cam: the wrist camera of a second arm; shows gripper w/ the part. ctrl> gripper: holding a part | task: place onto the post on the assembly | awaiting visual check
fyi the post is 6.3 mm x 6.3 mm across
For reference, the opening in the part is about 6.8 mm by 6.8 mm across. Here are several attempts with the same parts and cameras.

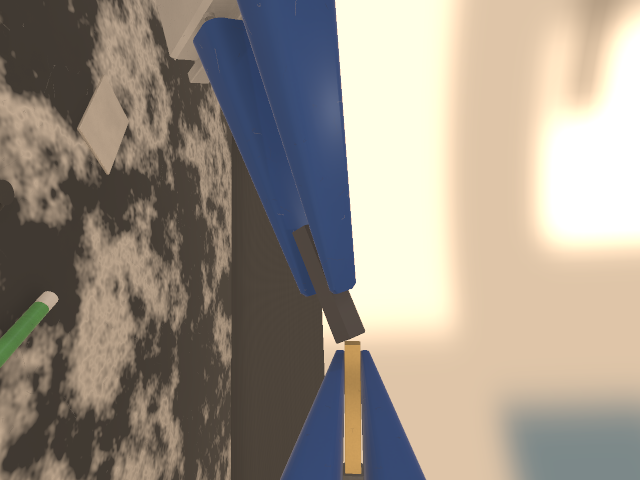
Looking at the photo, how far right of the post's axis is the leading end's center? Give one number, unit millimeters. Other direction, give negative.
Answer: -0.5

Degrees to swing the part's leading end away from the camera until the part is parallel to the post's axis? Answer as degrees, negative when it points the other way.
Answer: 11

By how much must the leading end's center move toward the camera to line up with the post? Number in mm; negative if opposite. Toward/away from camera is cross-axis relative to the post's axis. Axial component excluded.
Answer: -2.9

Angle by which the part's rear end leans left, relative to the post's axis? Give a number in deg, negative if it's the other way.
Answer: 22
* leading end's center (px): (351, 337)
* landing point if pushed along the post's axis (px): (351, 344)
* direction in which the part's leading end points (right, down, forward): [0.37, 0.91, -0.19]
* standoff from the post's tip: 2.9 mm

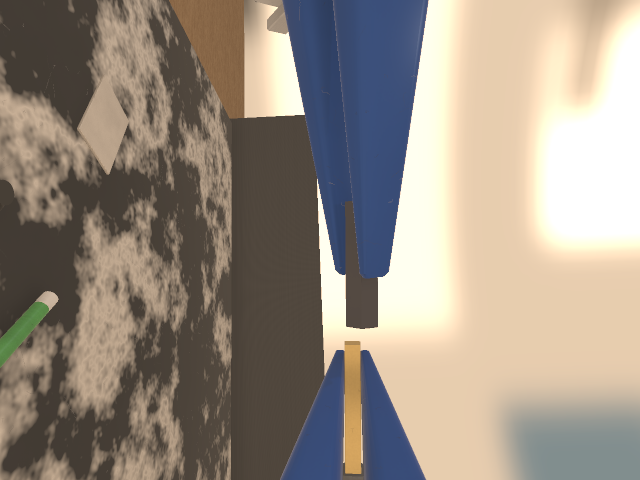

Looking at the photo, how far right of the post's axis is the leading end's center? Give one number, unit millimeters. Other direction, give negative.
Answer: 3.9

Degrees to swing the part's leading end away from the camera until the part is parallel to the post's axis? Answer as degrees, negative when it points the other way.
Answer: 0

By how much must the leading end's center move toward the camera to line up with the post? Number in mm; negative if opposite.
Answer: -5.7

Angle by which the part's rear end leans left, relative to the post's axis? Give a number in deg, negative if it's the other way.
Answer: 0
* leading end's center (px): (362, 325)
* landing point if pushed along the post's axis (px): (362, 347)
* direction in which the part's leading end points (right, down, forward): [0.01, 1.00, 0.01]
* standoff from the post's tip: 8.4 mm

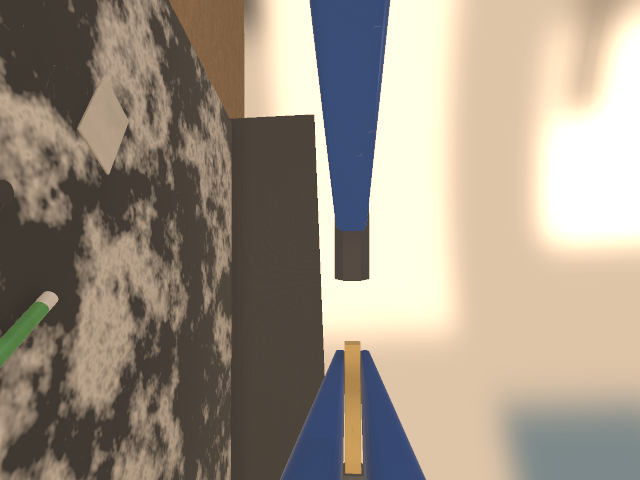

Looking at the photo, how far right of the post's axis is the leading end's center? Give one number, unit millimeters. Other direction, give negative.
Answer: 0.0

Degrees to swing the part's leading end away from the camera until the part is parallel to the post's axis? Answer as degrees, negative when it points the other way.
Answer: 0

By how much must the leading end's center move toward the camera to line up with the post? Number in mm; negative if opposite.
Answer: 0.0

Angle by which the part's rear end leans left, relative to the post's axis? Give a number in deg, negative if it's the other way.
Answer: 0
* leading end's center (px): (352, 279)
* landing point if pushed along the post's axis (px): (352, 343)
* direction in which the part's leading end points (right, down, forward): [0.01, 1.00, 0.01]
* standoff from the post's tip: 25.7 mm

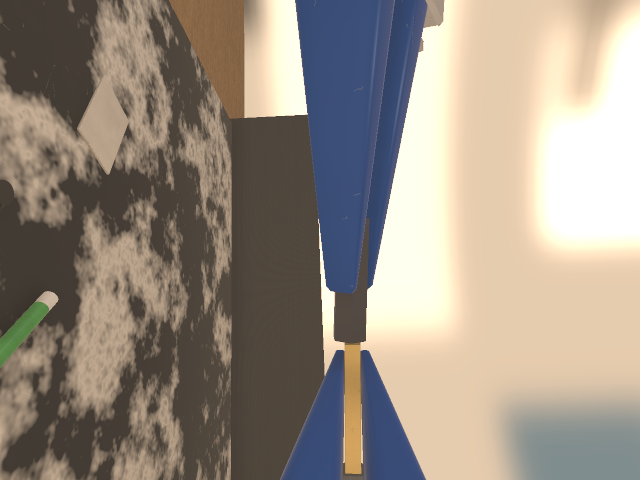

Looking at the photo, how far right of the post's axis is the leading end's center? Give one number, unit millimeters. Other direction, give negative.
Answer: -1.3

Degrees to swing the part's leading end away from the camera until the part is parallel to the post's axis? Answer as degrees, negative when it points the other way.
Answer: -1

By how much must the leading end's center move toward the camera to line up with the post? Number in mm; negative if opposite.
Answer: -3.2

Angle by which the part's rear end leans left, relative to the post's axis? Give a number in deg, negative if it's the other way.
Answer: -2
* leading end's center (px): (349, 339)
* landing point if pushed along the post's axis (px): (349, 345)
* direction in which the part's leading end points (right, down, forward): [-0.03, 1.00, 0.02]
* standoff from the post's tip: 2.4 mm

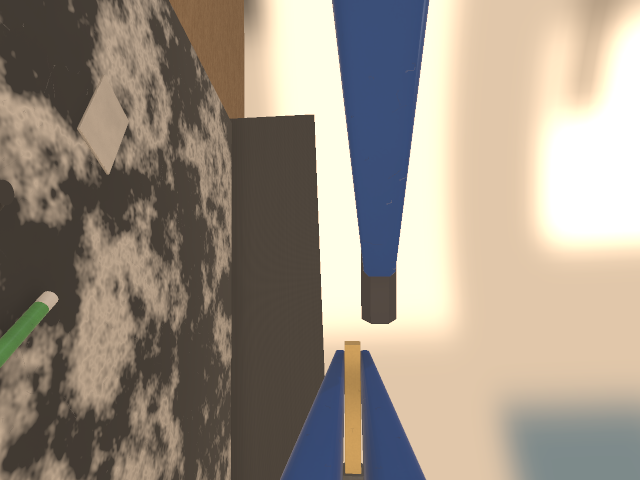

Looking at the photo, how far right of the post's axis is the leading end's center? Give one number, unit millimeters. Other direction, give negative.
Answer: 10.6

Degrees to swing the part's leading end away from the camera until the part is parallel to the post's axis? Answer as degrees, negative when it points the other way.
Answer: -6

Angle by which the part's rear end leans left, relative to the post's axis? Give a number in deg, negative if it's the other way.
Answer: 0
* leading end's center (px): (378, 319)
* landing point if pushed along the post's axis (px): (379, 343)
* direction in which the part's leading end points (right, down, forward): [0.02, 0.99, 0.11]
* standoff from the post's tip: 9.5 mm
